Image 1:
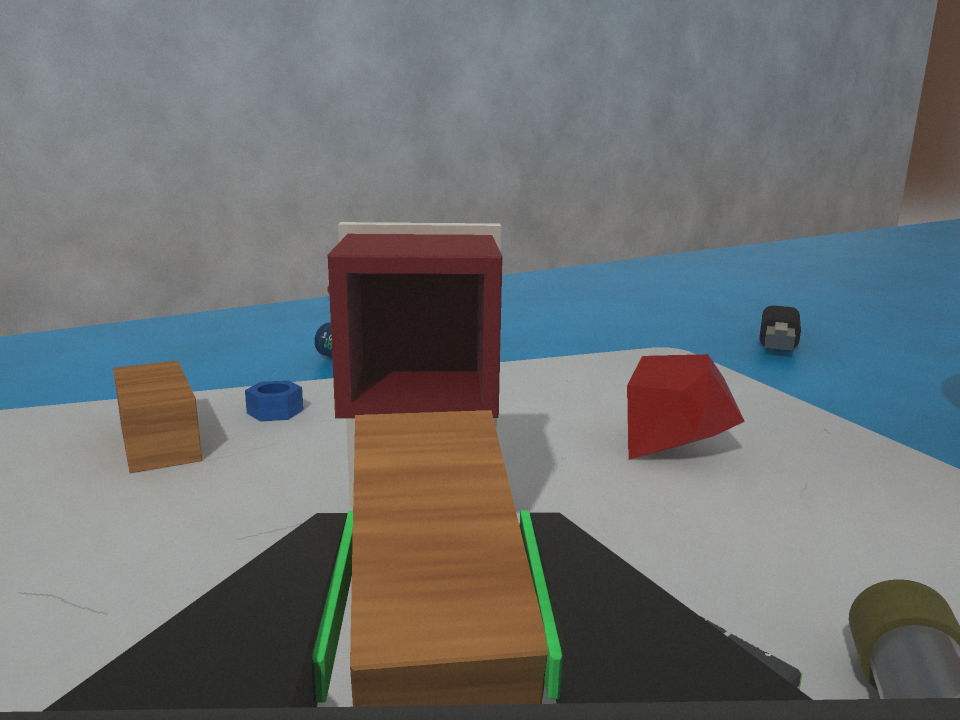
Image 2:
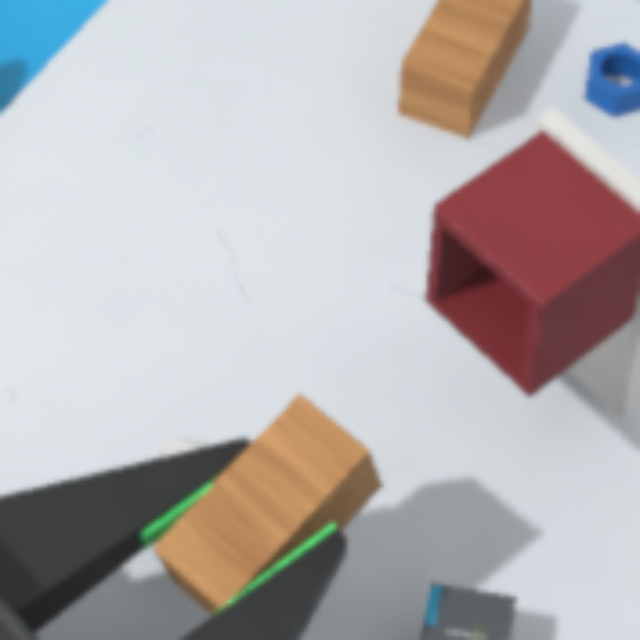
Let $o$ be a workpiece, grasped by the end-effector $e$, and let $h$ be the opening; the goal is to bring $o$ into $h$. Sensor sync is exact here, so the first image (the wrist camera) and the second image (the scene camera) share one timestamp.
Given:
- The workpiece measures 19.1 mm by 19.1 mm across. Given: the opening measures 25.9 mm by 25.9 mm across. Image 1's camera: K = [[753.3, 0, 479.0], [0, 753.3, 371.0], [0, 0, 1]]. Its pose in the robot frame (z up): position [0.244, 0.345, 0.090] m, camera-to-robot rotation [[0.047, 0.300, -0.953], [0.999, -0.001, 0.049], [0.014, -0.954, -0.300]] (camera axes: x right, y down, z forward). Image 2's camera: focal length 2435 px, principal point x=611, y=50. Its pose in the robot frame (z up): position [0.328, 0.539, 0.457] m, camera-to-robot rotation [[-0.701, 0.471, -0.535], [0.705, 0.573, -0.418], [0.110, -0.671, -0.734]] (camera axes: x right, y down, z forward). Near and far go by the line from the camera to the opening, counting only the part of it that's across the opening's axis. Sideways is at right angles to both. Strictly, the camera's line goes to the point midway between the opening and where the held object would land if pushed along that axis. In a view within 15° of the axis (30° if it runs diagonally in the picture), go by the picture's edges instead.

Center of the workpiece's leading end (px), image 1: x=423, y=464
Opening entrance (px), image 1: x=416, y=340
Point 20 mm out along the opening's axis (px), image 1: x=412, y=371
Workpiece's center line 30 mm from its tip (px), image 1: x=440, y=631
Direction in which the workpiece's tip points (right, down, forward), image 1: [-0.13, -0.53, 0.84]
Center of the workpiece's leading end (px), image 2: x=342, y=439
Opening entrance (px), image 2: x=481, y=303
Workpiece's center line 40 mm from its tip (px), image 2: x=200, y=591
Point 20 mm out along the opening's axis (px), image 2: x=408, y=355
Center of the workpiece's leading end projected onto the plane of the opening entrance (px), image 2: x=485, y=333
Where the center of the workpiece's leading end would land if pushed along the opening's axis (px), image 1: x=428, y=381
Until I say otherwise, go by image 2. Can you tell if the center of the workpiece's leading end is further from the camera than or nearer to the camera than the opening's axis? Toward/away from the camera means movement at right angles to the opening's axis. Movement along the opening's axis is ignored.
Further
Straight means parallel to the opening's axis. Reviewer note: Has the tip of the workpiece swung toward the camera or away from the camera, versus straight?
The tip has swung 11° toward the camera.
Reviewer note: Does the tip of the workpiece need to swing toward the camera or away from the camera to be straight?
The tip needs to swing 11° away from the camera.
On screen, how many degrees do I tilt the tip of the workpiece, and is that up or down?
11°, down
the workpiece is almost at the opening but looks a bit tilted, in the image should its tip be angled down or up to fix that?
its tip should be angled down.
